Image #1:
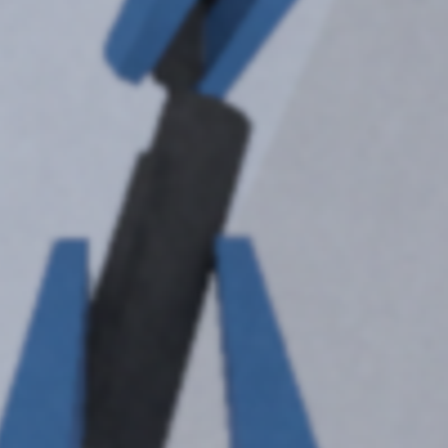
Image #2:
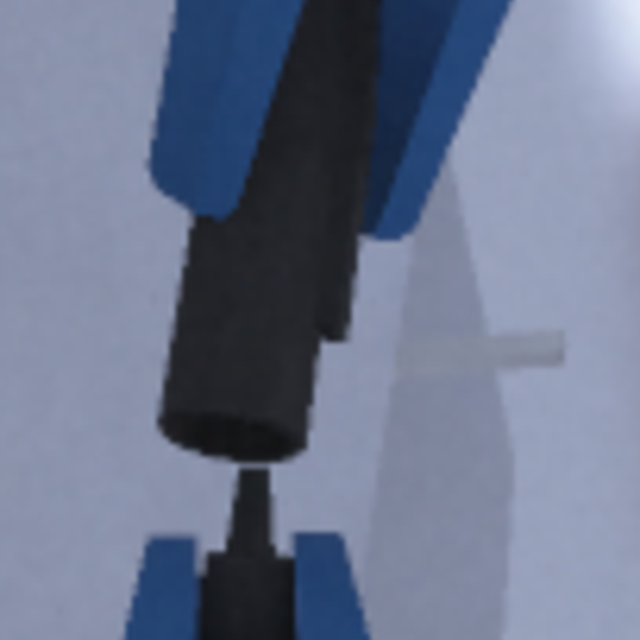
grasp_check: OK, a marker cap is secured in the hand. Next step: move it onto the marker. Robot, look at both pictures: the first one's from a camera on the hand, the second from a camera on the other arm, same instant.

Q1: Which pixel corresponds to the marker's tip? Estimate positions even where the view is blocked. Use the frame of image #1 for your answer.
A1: (178, 112)

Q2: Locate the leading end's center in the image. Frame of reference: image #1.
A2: (207, 116)

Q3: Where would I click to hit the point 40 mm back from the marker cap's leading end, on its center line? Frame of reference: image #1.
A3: (131, 376)

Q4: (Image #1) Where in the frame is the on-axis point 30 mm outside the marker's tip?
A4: (183, 282)

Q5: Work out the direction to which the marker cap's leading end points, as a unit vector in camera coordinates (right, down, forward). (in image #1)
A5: [0.26, -0.88, 0.40]

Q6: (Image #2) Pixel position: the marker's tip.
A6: (254, 465)

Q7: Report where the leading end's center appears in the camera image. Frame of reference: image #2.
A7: (231, 438)

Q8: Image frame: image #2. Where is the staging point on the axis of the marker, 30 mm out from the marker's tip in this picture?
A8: (270, 143)

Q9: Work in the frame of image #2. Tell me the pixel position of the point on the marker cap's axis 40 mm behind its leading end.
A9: (288, 60)

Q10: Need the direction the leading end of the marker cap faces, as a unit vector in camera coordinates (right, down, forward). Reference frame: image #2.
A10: [-0.13, 0.93, -0.33]

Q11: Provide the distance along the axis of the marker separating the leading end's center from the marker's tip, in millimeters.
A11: 3 mm

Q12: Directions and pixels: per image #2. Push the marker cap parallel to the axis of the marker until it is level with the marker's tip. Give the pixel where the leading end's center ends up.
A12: (230, 466)

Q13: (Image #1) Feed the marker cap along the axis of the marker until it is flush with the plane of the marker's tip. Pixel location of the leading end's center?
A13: (207, 103)

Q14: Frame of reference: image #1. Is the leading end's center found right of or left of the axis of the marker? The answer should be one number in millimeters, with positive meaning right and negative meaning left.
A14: 4

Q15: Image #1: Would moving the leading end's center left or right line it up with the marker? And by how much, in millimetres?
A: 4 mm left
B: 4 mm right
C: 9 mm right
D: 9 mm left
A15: A

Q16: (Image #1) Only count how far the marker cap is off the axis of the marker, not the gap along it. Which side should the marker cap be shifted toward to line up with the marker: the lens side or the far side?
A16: the far side

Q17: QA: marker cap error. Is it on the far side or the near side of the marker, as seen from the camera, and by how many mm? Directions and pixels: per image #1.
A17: Near side, 2 mm

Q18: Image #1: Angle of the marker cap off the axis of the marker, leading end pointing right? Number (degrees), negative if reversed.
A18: 17

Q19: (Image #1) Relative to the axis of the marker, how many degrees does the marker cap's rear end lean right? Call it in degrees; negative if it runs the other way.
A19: -17

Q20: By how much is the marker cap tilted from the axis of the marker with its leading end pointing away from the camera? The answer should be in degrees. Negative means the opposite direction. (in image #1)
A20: -13

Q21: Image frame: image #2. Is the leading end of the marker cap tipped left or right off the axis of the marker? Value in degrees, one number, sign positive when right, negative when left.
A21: -5

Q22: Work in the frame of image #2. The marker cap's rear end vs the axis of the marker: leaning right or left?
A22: right
